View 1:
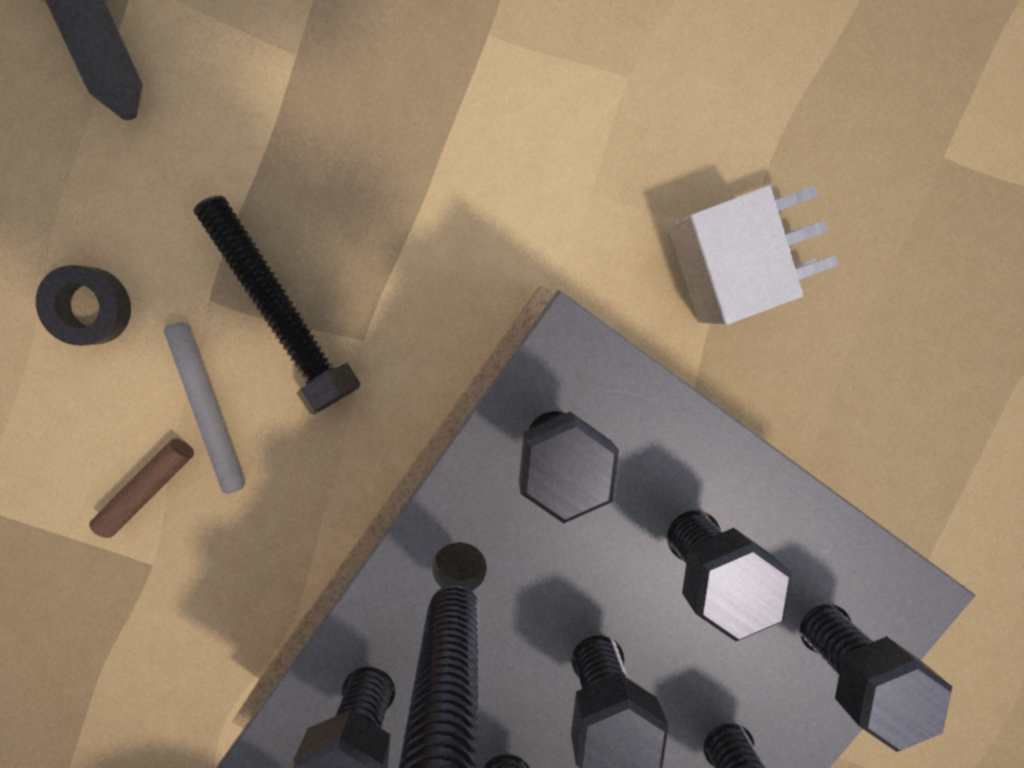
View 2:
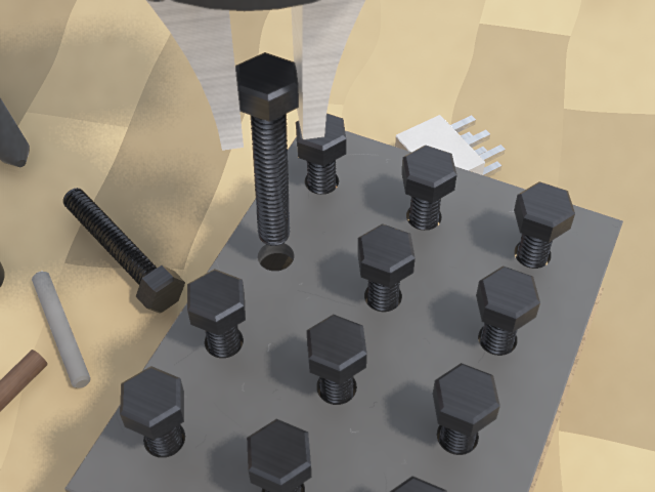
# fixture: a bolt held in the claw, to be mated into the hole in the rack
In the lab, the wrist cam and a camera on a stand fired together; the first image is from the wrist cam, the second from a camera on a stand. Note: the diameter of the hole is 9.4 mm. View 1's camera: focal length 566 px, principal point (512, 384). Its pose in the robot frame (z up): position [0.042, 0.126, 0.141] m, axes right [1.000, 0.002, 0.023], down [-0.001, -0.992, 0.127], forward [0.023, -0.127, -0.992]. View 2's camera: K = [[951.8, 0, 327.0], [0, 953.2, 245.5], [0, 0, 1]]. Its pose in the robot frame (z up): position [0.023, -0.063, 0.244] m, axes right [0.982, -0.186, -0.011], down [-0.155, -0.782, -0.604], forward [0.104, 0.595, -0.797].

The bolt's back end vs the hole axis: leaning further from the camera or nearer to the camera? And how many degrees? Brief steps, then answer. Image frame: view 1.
If it were straight, the bolt would be seen about 29° from end-on
It's seen about 29° from end-on
Its back end leans 29 - 29 = 0°
Answer: 0 degrees
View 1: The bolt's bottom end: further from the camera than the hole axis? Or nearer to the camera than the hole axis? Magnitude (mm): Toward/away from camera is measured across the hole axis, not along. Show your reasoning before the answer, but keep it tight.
View 1: tip at (454, 607), hole at (459, 568)
View 2: tip at (273, 234), hole at (275, 256)
Let g be the gap along the axis, d the offset away from view 1's camera, and s the offset to the right in view 1
s ≈ 0.1 mm
In view 1 it looks 5.7 mm out along the axis: 0.43 g + 0.9 d = 5.7
In view 2 it looks 5.5 mm out along the axis: 0.6 g - 0.8 d - 0.06 s = 5.5
Solving: g = 10.8 mm, d = 1.2 mm
Answer: Further, 1.2 mm
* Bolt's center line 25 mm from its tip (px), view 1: (442, 726)
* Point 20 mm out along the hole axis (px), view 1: (449, 633)
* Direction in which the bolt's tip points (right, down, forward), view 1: [-0.05, -0.13, 0.99]
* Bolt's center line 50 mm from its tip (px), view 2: (266, 84)
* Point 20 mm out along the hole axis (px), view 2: (271, 206)
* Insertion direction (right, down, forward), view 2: [0.01, 0.60, 0.80]
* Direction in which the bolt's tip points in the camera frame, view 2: [-0.02, 0.60, 0.80]
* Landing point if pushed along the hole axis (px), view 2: (276, 260)
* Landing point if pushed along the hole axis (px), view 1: (458, 575)
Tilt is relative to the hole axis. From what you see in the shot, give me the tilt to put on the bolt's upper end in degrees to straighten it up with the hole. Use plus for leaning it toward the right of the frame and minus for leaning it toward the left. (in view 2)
-2°
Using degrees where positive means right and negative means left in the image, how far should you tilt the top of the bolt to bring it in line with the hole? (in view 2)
-2°
